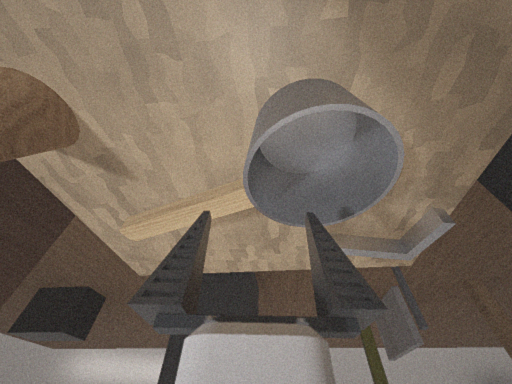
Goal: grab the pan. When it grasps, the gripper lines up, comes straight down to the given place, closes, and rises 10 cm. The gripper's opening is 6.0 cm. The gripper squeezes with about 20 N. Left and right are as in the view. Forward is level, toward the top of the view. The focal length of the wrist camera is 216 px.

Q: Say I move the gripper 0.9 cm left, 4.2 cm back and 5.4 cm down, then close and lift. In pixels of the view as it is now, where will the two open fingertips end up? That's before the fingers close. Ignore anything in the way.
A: [217, 199] and [281, 200]

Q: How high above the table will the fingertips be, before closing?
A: 4.6 cm

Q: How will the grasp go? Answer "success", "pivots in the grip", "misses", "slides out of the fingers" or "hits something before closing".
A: hits something before closing
